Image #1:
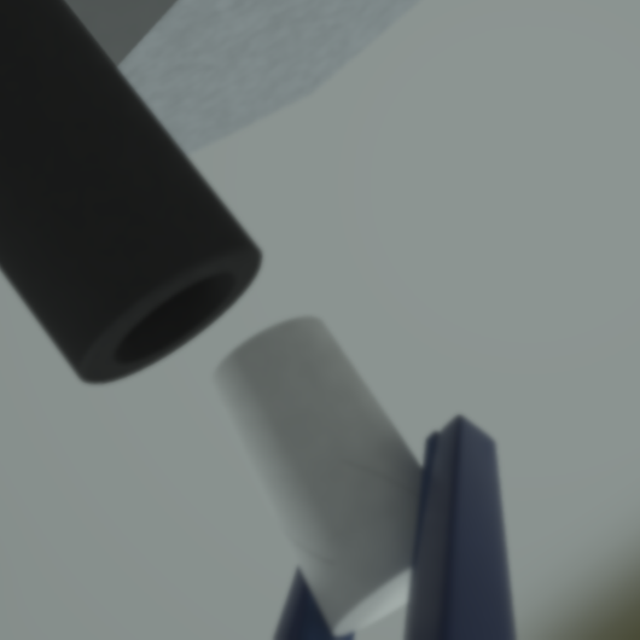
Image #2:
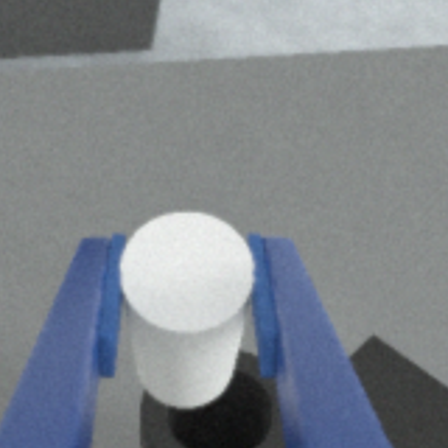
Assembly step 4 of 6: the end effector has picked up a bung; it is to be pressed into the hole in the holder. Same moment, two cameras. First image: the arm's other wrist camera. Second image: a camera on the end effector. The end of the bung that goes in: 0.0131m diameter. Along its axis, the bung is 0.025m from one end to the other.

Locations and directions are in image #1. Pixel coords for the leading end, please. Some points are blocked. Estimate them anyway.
[269, 355]
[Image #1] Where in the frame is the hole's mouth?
[176, 318]
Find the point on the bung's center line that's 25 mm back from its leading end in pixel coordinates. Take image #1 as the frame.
[402, 585]
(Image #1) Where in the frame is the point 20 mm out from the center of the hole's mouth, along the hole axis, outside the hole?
[301, 483]
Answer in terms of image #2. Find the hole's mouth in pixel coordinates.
[219, 411]
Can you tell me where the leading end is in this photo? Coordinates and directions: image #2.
[184, 361]
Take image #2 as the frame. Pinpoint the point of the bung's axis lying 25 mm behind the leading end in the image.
[186, 272]
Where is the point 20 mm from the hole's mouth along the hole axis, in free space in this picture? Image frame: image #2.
[224, 319]
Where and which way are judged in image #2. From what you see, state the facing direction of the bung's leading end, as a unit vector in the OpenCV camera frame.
[0.00, 0.45, 0.90]
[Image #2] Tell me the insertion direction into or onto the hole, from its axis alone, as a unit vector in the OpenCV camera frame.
[0.00, 0.62, 0.78]
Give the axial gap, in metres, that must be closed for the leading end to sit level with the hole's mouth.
0.009 m
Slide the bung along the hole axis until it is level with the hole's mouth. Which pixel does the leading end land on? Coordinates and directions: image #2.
[184, 399]
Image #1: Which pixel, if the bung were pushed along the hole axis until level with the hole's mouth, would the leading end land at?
[216, 286]
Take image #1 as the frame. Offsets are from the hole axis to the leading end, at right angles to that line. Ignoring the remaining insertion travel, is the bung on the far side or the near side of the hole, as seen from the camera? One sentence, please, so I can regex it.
It is on the near side.
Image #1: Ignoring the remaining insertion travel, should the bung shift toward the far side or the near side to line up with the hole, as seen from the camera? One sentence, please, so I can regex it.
It should shift toward the far side.
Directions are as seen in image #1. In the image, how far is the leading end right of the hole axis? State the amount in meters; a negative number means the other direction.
0.005
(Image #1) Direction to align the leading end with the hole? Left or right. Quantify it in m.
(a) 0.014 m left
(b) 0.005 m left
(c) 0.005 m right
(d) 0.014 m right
b
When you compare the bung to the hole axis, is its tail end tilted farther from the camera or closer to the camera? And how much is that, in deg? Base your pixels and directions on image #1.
closer, 9.9°
